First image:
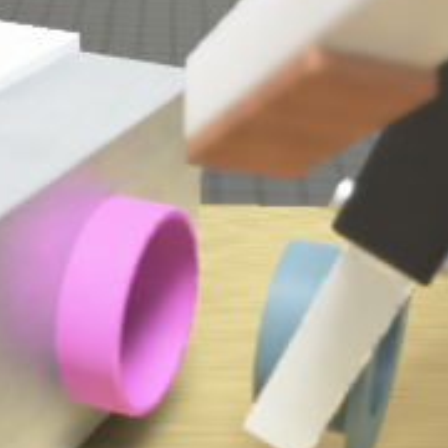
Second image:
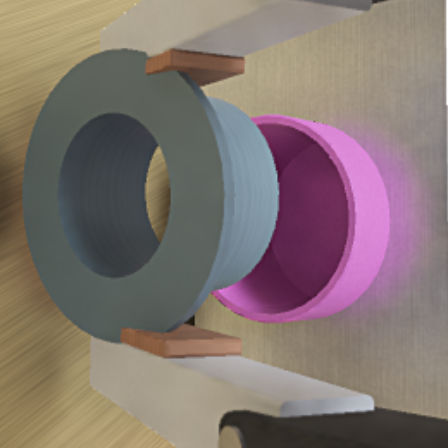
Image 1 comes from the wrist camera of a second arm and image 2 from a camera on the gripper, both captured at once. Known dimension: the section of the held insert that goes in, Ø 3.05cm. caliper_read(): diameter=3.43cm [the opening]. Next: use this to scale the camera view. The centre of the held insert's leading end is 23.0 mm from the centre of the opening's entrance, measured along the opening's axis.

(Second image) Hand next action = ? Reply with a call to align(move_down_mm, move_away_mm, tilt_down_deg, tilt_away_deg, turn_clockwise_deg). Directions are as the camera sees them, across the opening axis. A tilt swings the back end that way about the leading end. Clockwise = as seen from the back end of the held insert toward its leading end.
align(3.3, 3.7, -4, -1, 0)
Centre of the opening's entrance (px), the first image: (160, 313)
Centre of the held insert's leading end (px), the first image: (278, 327)
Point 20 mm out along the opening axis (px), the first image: (266, 336)
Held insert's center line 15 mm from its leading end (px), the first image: (364, 345)
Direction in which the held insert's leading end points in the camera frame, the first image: [-0.95, -0.21, 0.22]
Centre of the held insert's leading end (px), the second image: (198, 193)
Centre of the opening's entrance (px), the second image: (263, 217)
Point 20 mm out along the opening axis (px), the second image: (191, 213)
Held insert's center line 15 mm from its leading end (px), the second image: (129, 194)
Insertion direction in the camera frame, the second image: [0.70, 0.09, 0.70]
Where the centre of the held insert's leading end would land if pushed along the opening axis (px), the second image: (281, 199)
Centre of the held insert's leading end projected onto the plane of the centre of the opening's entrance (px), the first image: (153, 300)

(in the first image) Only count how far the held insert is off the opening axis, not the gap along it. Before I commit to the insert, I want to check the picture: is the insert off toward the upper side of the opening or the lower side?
It's off toward the upper side in the picture.

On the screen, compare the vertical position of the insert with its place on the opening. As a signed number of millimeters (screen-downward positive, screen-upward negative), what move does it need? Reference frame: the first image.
+2.0 mm
